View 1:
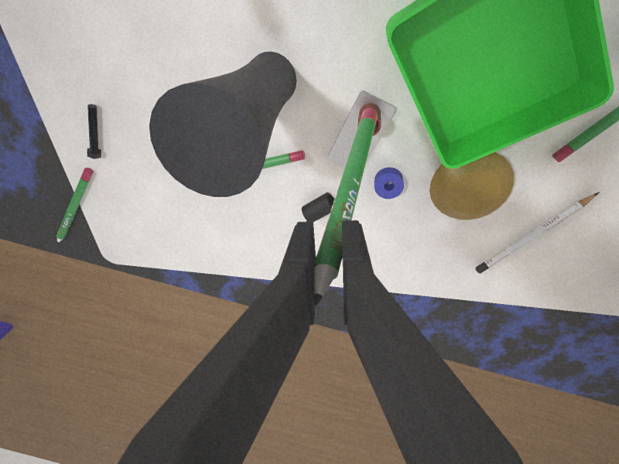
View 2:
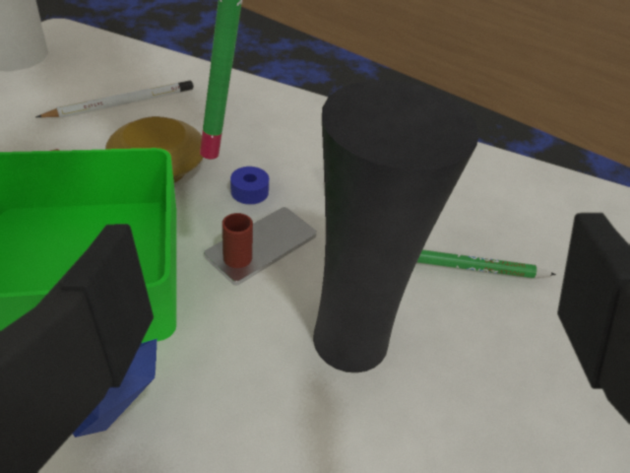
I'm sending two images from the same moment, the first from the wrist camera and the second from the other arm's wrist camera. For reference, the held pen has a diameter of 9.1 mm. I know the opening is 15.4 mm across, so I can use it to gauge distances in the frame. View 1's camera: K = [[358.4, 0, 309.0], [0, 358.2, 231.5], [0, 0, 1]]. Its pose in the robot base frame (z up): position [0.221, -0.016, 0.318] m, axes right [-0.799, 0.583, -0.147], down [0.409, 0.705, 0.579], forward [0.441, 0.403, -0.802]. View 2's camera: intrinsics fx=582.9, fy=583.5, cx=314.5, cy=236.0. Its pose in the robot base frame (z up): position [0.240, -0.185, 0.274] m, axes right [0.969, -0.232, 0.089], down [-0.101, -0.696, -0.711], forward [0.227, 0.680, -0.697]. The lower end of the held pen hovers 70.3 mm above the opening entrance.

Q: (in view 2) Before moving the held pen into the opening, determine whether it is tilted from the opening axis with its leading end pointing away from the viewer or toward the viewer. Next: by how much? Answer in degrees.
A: 3° toward
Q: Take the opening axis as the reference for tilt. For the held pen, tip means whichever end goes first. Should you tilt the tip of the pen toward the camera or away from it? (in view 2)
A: away
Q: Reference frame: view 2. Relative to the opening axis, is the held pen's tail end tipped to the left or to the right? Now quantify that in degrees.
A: 9° right
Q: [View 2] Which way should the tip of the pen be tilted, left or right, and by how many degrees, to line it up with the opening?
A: Right, 9 degrees
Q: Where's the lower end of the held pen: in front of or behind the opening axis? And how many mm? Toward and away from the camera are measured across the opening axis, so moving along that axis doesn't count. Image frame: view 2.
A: 27.6 mm in front
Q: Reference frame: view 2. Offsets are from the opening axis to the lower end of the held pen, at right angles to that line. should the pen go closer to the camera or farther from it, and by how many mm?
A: farther from the camera, 27.6 mm
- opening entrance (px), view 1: (369, 125)
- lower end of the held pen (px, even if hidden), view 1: (370, 114)
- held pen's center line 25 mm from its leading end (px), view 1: (364, 134)
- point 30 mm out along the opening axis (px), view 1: (368, 139)
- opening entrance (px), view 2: (237, 222)
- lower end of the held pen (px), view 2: (209, 155)
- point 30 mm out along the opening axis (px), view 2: (237, 183)
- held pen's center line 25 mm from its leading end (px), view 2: (215, 108)
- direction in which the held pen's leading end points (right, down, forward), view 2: [-0.23, 0.75, 0.63]
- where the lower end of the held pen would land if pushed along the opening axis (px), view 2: (213, 257)
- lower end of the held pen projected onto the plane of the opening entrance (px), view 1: (371, 84)
